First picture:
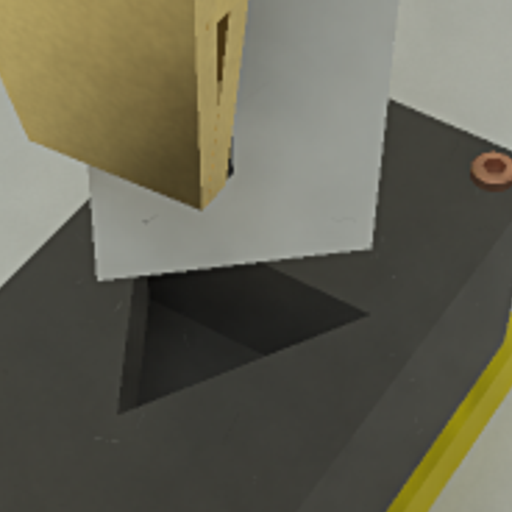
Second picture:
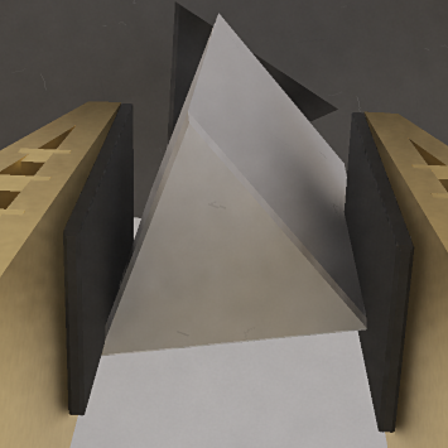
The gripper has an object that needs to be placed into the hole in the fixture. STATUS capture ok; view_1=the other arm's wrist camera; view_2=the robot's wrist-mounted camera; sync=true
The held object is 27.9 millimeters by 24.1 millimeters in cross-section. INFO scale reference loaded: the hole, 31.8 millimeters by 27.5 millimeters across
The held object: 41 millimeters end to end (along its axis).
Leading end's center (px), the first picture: [221, 214]
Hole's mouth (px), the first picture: [210, 308]
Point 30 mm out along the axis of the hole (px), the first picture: [205, 104]
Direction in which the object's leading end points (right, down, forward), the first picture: [-0.06, 0.64, 0.77]
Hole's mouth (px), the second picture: [225, 101]
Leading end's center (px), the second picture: [237, 122]
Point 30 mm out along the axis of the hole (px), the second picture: [224, 173]
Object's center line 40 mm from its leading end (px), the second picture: [218, 267]
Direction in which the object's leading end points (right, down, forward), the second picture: [0.08, -0.28, 0.96]
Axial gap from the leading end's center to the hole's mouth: 17.8 mm
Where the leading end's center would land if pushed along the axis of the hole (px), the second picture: [237, 85]
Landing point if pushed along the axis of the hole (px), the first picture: [223, 327]
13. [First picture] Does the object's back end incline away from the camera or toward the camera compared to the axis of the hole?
Away
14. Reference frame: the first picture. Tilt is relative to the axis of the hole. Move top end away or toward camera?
toward
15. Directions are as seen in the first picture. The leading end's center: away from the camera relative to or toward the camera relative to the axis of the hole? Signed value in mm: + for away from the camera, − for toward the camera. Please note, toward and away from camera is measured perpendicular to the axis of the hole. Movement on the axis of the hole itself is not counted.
-2.9
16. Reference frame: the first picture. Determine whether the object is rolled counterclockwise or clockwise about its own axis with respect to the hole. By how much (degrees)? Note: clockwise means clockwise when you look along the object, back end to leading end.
Clockwise, 16 degrees
